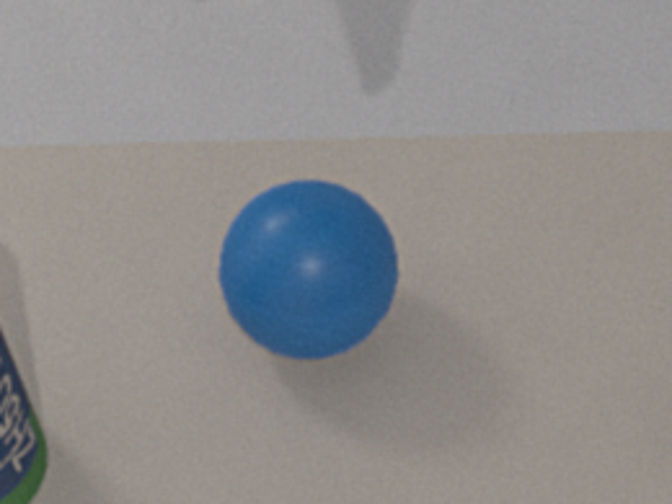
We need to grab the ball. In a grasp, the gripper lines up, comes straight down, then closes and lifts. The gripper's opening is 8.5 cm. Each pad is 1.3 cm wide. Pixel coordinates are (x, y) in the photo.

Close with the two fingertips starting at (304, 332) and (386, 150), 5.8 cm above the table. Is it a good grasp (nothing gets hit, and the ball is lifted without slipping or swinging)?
No.
